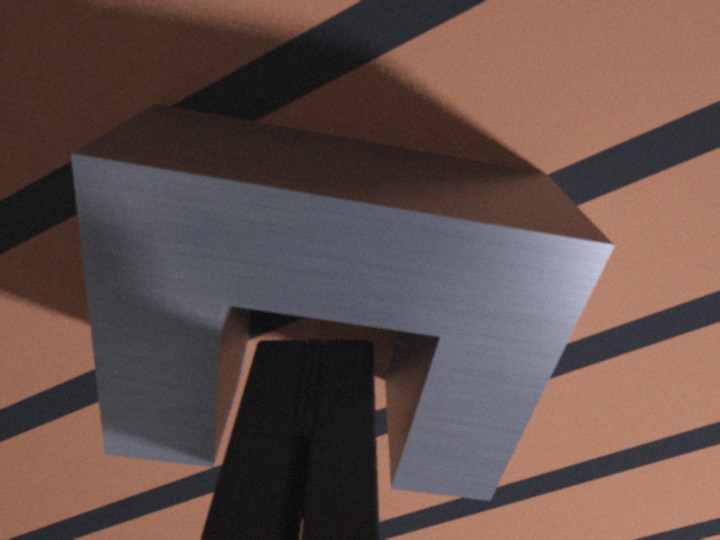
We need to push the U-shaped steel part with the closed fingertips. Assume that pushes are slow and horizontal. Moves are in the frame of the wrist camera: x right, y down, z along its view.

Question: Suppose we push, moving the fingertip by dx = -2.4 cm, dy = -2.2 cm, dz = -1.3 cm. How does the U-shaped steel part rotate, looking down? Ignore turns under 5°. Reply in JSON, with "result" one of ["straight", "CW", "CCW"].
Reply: {"result": "CW"}

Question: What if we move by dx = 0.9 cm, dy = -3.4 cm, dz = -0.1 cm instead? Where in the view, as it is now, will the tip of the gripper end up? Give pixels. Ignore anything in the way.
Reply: (356, 226)

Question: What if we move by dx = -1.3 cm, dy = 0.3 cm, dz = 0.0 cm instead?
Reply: (258, 397)

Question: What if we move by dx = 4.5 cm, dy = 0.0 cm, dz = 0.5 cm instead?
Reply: (514, 376)

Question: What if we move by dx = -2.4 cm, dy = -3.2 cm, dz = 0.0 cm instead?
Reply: (209, 236)

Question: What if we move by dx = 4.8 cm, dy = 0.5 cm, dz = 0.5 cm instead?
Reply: (527, 396)
